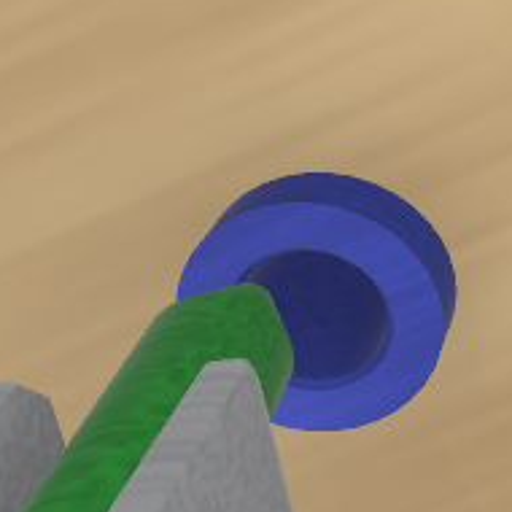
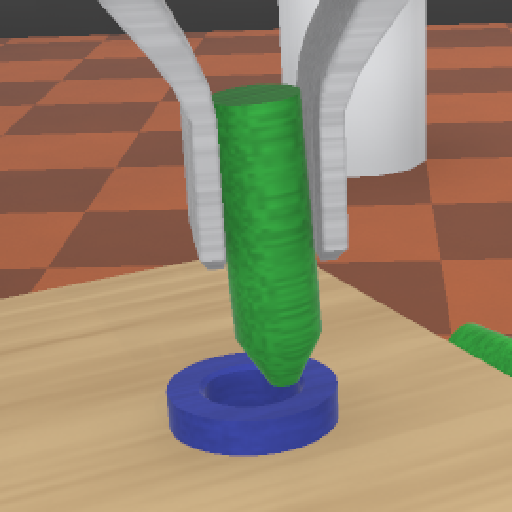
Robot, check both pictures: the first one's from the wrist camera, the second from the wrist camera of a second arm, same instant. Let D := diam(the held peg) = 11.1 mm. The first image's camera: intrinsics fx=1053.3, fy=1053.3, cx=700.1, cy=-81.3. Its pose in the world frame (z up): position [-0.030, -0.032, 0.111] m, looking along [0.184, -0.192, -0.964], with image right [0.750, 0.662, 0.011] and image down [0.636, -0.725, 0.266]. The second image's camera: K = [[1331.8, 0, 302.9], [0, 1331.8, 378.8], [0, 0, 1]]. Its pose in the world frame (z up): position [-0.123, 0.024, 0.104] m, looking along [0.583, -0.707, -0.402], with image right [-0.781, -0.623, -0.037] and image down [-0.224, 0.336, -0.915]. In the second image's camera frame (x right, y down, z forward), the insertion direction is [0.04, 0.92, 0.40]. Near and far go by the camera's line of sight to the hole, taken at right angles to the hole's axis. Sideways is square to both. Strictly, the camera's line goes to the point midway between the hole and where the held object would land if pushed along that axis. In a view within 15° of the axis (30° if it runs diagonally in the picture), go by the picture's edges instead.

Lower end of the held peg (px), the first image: (249, 303)
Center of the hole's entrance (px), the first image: (310, 320)
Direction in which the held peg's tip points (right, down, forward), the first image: [-0.07, -0.26, 0.96]
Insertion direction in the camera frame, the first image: [-0.01, -0.27, 0.96]
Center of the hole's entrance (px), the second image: (251, 384)
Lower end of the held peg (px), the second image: (284, 380)
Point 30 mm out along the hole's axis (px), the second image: (238, 158)
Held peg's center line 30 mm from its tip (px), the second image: (259, 151)
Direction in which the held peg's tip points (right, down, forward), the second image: [0.09, 0.91, 0.41]
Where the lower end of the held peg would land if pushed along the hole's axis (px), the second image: (284, 391)
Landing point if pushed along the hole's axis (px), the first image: (256, 291)

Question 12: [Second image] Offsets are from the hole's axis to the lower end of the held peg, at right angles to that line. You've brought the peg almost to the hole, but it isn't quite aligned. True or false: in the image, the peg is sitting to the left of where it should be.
False

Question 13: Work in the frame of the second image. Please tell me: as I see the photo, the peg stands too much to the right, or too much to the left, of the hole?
Too much to the right

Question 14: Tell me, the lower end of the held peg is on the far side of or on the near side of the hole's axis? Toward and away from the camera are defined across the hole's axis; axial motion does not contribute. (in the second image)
Near side

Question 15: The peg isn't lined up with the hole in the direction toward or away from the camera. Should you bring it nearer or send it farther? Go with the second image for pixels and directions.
Farther

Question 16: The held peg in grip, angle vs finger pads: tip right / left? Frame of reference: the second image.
Right

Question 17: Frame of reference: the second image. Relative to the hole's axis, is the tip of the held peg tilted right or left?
Right

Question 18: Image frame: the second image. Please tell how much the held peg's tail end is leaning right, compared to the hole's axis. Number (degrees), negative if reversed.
-3
